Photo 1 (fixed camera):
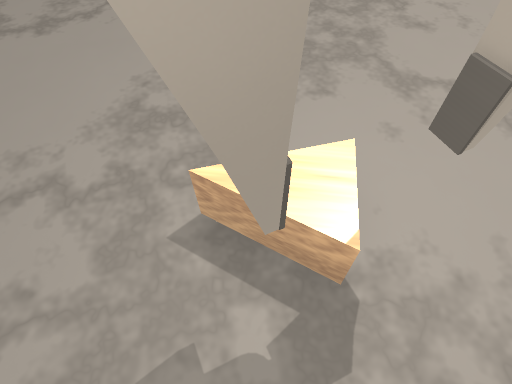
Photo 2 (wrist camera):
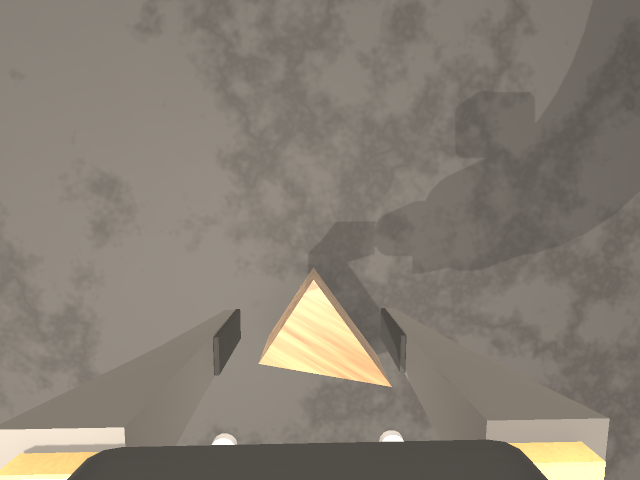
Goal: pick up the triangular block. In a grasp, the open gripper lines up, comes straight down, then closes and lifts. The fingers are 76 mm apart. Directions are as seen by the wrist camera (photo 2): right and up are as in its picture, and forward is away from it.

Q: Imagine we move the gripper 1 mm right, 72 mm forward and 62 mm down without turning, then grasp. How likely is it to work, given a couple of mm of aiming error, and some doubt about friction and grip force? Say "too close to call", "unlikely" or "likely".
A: unlikely

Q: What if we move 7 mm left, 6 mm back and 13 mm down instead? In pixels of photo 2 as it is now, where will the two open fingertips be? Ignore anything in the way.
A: [223, 352] and [369, 350]

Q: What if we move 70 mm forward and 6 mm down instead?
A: [266, 303] and [360, 302]
